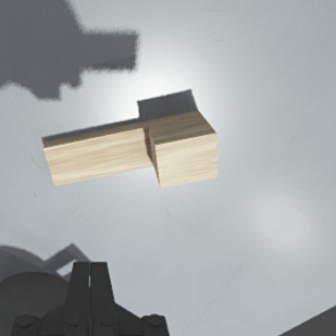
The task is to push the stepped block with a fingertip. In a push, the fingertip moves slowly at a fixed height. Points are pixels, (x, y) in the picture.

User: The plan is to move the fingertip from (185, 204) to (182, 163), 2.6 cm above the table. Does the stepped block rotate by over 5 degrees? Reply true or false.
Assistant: true
